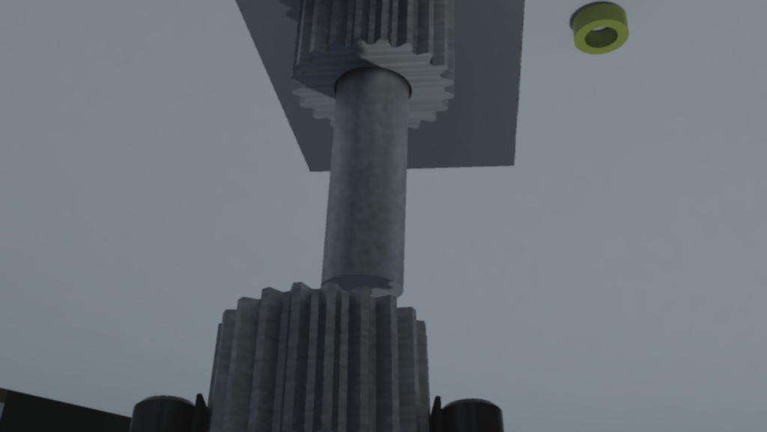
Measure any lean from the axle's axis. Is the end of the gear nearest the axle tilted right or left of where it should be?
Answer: left
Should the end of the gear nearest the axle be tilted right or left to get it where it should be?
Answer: right
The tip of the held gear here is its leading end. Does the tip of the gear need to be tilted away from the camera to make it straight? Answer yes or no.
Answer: no
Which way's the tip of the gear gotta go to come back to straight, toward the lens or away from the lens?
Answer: Toward
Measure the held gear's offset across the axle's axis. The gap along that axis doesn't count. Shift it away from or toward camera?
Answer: Away
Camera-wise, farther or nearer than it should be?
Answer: Nearer
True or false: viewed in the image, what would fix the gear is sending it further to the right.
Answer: True
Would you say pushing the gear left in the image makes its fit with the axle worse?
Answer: Yes
